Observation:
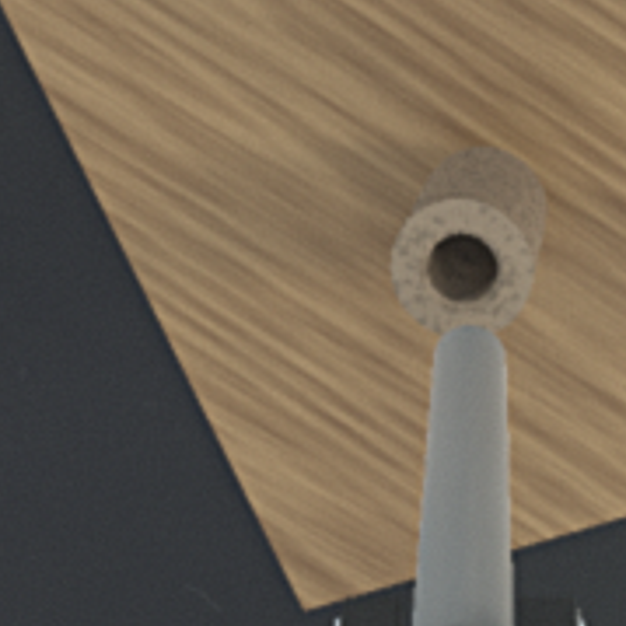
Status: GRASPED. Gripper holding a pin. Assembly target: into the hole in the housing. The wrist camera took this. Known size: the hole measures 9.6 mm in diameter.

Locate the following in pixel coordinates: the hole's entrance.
[461, 270]
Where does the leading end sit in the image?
[469, 359]
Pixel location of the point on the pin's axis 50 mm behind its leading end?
[464, 560]
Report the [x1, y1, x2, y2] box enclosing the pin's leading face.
[433, 325, 505, 392]
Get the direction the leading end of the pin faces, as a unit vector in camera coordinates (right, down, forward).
[0.00, -0.53, 0.85]
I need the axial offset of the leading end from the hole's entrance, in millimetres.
10.8 mm
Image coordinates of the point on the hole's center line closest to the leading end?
[451, 296]
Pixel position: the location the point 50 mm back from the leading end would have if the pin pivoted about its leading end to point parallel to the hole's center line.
[415, 539]
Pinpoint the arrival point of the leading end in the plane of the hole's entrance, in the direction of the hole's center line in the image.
[478, 330]
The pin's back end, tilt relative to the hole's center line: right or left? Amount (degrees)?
right, 6.1 deg
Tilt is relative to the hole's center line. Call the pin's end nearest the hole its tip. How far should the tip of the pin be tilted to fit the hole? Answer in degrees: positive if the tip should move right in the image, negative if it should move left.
+6.1°
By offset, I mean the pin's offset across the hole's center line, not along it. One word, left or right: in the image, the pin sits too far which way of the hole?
right
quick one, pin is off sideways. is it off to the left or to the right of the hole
to the right
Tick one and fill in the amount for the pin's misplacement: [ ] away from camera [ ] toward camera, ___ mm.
Away from camera, 7.1 mm
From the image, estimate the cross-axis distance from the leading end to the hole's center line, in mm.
8.5 mm
